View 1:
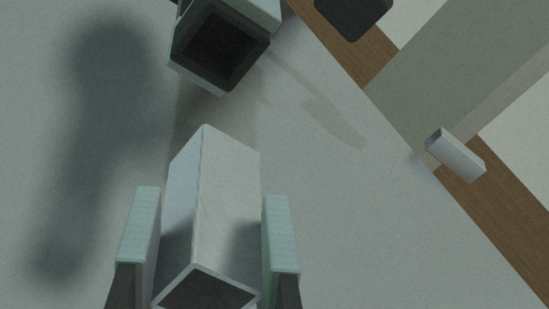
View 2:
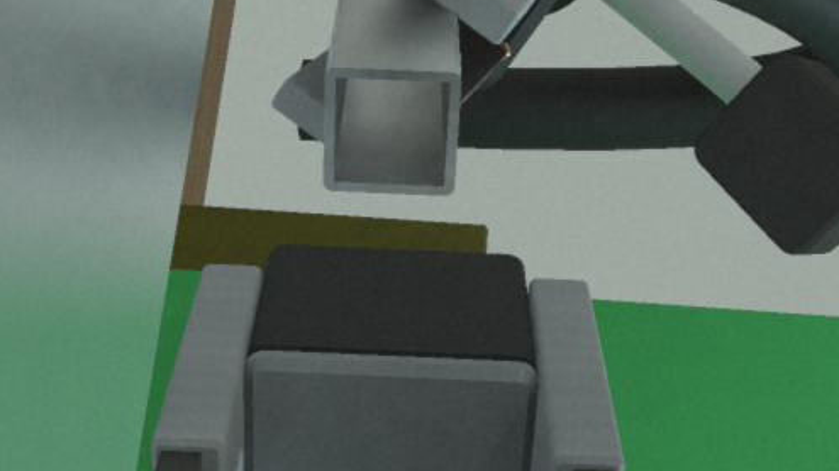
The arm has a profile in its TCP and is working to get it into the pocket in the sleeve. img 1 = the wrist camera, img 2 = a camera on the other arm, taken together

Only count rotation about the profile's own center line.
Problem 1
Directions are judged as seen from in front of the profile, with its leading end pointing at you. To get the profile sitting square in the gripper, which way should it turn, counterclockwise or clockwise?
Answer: Clockwise
